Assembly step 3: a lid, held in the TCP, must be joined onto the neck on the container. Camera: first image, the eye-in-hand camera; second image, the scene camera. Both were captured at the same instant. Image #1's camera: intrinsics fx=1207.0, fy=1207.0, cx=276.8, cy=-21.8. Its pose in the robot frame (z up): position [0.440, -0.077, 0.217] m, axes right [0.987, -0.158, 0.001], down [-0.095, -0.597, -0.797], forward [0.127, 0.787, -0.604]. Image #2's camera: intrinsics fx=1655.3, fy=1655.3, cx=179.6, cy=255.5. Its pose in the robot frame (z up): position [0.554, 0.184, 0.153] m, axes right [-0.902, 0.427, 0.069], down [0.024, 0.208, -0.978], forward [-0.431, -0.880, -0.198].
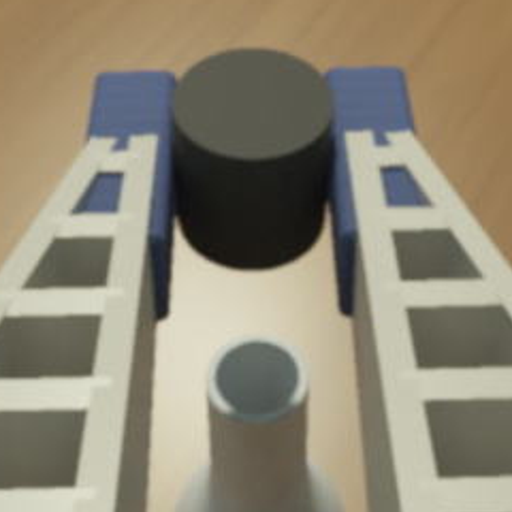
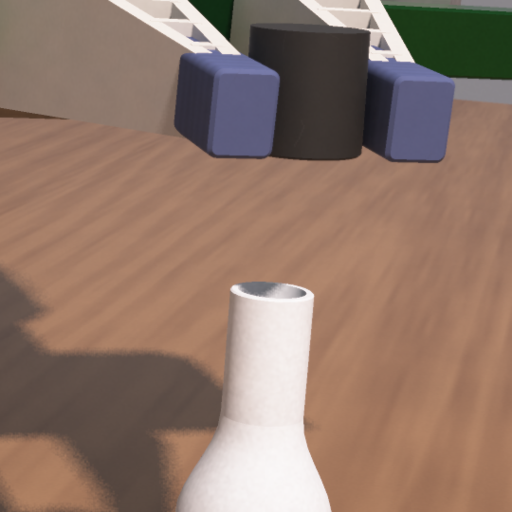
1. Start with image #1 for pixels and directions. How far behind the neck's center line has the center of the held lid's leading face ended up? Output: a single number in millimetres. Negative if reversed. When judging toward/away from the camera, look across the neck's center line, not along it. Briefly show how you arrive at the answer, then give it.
Image #1: leading end at (251, 214), neck at (257, 376)
Image #2: leading end at (301, 152), neck at (272, 290)
Let g be the gap along the axis, d the offset away from image #1's camera, and s the offset to the right in image #1
s ≈ -0.3 mm
In image #1 it looks 15.3 mm out along the axis: 0.57 g + 0.82 d = 15.3
In image #2 it looks 17.7 mm out along the axis: 0.98 g - 0.2 d - 0.08 s = 17.7
Solving: g = 19.1 mm, d = 5.4 mm
=> 5.4
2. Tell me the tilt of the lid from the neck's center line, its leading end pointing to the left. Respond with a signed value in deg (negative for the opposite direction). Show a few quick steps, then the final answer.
Leading end at (251, 214)
10 mm back along its center line: (252, 143)
If it were straight, that would be at (250, 143)
The difference has a component of 2.0 px to the right
At about 10.56 px/mm, that's 2.0 / 10.56 = 0.2 mm
Its top leans asin(0.2 / 10) = 1° that way, so its leading end points to the left
=> 1
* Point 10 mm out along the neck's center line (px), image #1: (256, 317)
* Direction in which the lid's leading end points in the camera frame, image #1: [-0.02, 0.80, 0.60]
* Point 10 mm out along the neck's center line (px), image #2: (278, 215)
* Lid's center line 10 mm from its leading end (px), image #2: (307, 72)
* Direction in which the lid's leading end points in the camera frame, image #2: [-0.05, 0.98, 0.20]
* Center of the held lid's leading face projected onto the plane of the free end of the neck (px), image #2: (289, 300)
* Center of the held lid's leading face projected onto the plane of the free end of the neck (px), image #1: (253, 333)
